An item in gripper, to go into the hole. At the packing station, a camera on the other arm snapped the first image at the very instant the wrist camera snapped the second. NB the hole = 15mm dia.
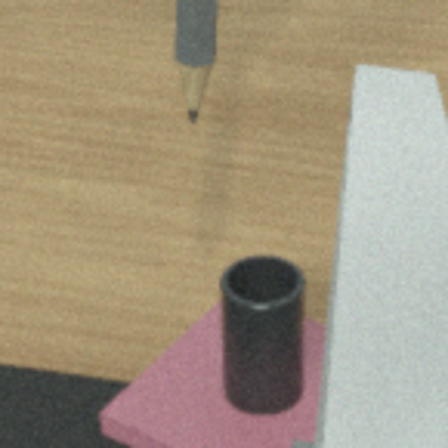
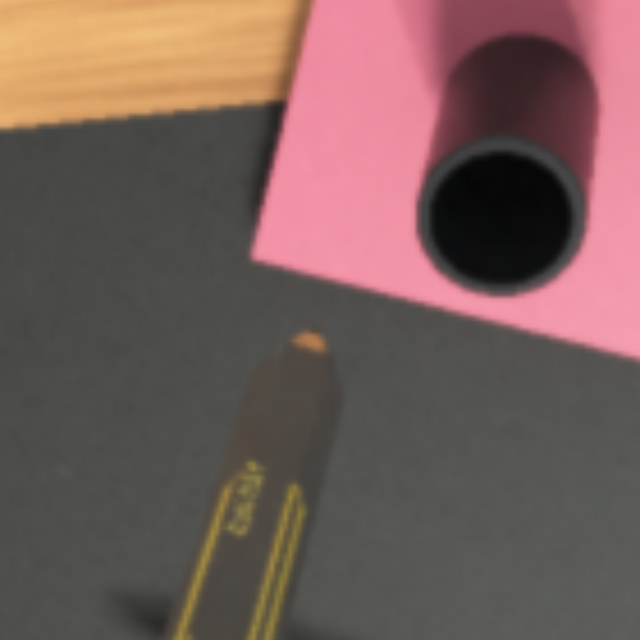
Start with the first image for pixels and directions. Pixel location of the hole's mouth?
(262, 279)
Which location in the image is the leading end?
(193, 122)
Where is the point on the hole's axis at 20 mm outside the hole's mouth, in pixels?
(261, 202)
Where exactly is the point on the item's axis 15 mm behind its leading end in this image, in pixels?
(195, 54)
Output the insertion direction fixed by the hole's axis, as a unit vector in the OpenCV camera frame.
[-0.02, 0.82, 0.58]
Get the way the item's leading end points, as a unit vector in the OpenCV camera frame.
[-0.07, 0.86, 0.50]
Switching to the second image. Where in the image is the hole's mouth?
(500, 219)
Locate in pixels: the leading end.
(313, 333)
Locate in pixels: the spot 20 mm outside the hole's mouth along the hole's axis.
(486, 300)
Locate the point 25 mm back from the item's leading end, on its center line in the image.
(285, 428)
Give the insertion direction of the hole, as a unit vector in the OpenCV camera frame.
[0.19, -0.57, 0.80]
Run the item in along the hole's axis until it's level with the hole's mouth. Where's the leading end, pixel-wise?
(353, 192)
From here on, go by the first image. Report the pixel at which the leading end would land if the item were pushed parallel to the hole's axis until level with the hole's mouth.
(198, 257)
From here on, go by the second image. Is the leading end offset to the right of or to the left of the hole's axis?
left
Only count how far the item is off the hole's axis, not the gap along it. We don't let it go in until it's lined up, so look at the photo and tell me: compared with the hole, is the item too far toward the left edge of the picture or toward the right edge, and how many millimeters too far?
Toward the left edge, 15.6 mm
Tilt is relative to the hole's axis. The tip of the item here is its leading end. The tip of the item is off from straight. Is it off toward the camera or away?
away
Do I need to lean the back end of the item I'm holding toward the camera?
No.
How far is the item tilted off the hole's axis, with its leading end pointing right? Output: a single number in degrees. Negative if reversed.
0
